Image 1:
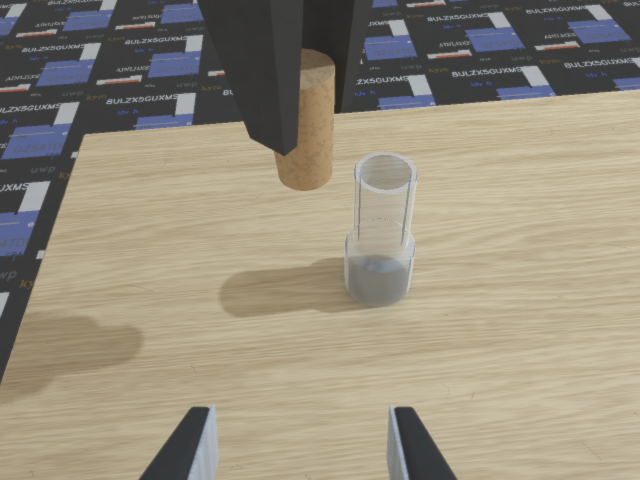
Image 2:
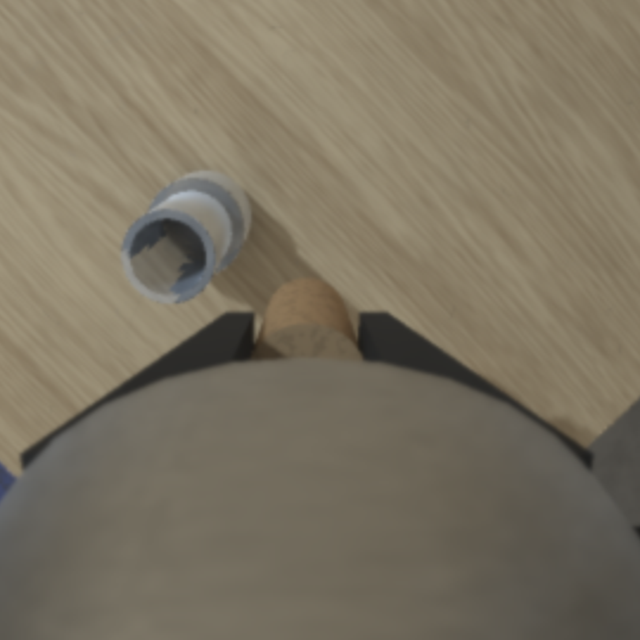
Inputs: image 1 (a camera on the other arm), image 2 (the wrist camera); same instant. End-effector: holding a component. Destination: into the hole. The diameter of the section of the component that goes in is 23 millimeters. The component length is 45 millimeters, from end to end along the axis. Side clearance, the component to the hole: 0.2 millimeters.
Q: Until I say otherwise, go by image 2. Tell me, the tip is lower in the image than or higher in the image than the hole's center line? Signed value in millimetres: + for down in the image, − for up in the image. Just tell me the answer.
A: 11
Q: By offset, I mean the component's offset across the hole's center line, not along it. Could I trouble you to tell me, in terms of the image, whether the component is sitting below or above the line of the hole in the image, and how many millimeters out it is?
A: Below, 11 mm
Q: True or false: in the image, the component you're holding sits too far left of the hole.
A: False
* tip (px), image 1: (305, 172)
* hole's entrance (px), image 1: (385, 171)
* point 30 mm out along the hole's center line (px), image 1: (389, 116)
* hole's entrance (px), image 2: (167, 257)
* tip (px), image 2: (306, 316)
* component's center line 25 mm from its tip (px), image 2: (306, 348)
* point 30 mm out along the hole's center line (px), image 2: (145, 281)
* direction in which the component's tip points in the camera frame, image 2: [0.00, -0.19, 0.98]
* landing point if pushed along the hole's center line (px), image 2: (306, 293)
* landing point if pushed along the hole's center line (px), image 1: (308, 213)
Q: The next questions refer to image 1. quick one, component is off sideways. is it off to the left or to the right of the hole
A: to the left
